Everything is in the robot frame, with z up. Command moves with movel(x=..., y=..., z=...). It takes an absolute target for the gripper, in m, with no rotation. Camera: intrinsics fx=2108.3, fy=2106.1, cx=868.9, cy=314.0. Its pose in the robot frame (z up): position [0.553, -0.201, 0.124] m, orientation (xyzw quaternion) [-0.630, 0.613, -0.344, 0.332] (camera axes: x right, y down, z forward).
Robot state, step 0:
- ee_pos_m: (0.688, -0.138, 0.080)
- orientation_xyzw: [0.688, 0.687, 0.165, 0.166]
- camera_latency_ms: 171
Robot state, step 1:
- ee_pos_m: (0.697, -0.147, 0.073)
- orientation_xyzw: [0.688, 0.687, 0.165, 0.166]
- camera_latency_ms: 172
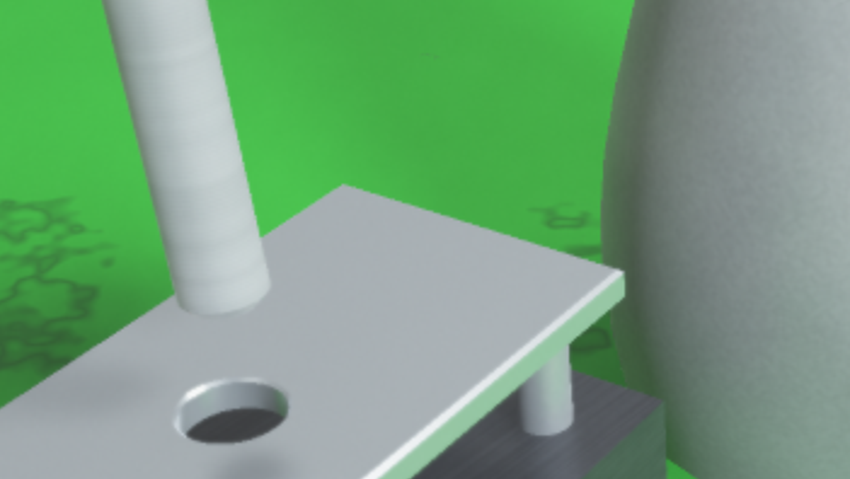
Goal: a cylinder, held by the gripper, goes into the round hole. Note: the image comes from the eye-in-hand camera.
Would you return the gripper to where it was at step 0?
movel(x=0.688, y=-0.138, z=0.080)
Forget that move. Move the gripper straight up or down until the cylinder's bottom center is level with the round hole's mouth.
movel(x=0.697, y=-0.147, z=0.065)
